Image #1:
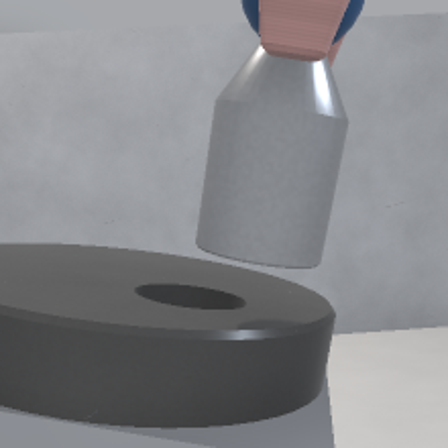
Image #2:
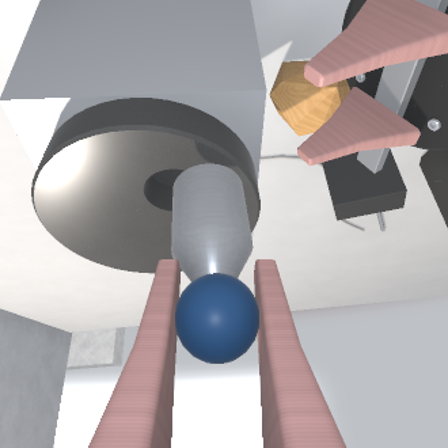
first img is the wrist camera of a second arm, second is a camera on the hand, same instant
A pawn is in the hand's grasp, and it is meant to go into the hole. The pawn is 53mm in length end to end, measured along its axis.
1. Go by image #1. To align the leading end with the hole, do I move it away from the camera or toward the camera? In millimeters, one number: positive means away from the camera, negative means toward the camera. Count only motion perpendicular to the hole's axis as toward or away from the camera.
13.7
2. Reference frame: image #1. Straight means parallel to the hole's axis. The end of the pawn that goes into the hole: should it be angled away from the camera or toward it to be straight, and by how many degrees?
Toward the camera, 2°
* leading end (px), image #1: (257, 254)
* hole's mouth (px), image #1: (191, 296)
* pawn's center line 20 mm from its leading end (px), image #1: (277, 136)
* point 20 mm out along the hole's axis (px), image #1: (203, 194)
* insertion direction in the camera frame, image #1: [-0.13, 0.95, 0.29]
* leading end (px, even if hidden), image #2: (207, 189)
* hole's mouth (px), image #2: (174, 191)
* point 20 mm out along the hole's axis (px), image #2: (172, 235)
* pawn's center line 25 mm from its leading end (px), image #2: (212, 253)
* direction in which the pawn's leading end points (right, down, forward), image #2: [-0.07, -0.71, 0.71]
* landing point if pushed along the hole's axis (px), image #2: (207, 164)
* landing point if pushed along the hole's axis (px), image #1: (248, 318)
